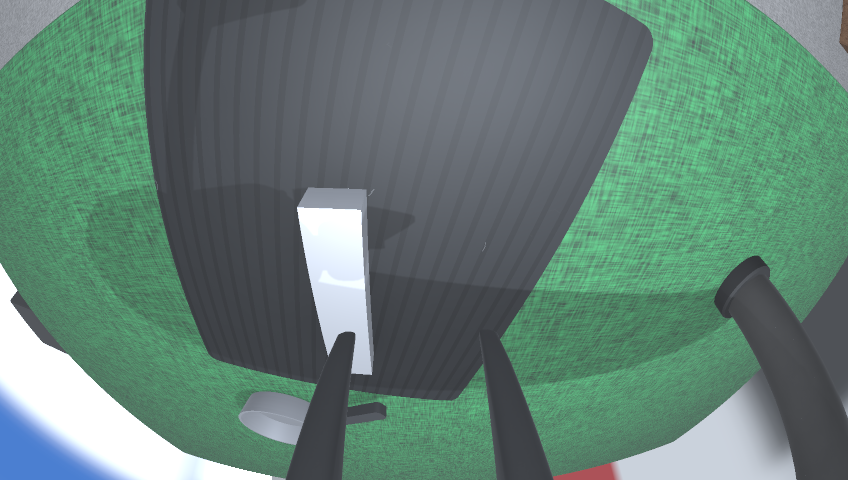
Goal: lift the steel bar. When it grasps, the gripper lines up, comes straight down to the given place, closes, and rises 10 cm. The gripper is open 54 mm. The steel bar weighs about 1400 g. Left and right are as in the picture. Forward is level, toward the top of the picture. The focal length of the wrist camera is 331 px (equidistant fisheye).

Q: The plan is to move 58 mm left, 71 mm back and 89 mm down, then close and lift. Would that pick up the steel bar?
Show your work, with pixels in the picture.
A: Open fingertips: [311, 297] and [377, 297]
Their height above the table: 10 mm
Way in: clear.
The fingers overlap it by 15 mm from their tips.
Width at the pads: 38 mm
Once gripped, the pads press on it about 5° from head-on.
Weight: about 1400 g
Center of mass: [343, 300], 1 mm horizontally from the middle of where it's gripped
The pads can hold that.
Answer: Yes

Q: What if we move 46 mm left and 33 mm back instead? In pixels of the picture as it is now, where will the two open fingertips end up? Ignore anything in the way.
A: [281, 366] and [380, 371]

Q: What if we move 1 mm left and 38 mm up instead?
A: [342, 412] and [488, 410]

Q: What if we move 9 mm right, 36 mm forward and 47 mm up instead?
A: [348, 395] and [549, 386]

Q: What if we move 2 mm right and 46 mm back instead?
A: [371, 383] and [471, 381]

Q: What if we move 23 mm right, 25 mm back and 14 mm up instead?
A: [409, 390] and [523, 383]

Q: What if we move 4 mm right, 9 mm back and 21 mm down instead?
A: [371, 310] and [479, 308]

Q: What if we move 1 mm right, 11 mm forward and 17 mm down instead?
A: [359, 290] and [479, 288]
